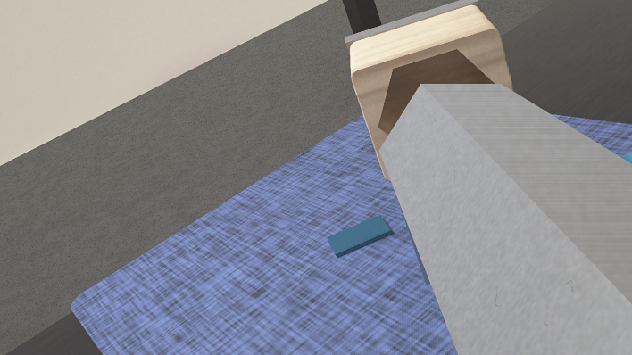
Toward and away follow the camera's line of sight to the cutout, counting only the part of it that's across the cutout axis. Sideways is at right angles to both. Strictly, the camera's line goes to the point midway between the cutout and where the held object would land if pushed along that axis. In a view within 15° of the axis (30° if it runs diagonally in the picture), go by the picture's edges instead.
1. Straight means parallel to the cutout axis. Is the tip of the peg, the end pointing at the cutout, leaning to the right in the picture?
No
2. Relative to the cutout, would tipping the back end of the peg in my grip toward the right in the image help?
No
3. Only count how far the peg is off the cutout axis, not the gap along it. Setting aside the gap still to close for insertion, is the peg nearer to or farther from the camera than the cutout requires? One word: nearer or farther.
nearer
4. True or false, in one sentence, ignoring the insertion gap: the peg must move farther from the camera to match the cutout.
True, it must move farther from the camera.
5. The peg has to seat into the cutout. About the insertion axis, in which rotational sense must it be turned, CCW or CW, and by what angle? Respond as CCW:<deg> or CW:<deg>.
CCW:18.9
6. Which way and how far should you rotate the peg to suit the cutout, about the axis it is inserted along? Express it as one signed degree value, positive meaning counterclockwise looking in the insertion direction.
+18.9°
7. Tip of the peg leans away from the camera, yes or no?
Yes
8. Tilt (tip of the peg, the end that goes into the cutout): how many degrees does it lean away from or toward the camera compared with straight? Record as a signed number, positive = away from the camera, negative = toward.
7.1°
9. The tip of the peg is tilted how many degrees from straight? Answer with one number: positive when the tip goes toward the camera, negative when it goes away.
-7.1°
